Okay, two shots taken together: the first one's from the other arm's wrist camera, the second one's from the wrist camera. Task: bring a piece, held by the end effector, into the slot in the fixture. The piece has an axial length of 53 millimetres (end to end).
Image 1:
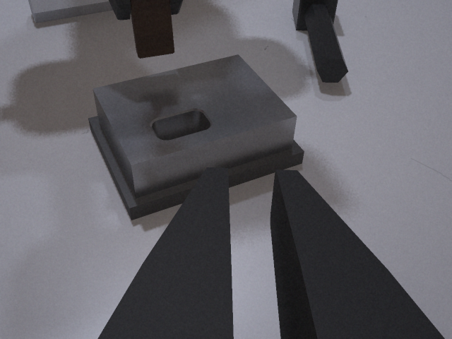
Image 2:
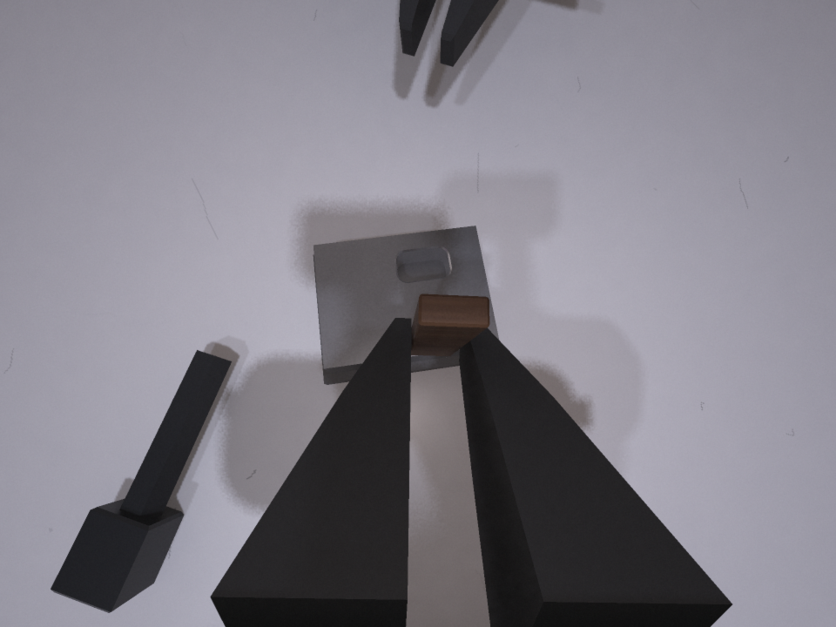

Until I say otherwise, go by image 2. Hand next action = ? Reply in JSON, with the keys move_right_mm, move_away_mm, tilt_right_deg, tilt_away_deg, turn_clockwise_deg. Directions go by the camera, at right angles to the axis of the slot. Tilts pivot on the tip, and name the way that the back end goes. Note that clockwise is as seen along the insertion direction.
{"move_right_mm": -8.0, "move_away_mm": 33.1, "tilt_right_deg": -2, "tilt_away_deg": 2, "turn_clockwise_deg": -10}
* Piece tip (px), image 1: (155,52)
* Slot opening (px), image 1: (181,123)
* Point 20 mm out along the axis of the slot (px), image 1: (179,77)
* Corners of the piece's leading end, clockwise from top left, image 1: (137,52), (170,47), (173,53), (139,58)
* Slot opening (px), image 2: (423,264)
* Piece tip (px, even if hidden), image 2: (430,346)
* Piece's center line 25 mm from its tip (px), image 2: (438,333)
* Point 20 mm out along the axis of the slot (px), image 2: (425,241)
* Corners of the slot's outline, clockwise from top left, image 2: (394,252), (446,246), (451,275), (399,282)
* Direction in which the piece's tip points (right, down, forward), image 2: [-0.06, 0.22, 0.97]
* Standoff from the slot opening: 10.3 mm
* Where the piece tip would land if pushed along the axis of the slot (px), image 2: (428,351)
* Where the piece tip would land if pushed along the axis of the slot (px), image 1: (157,74)
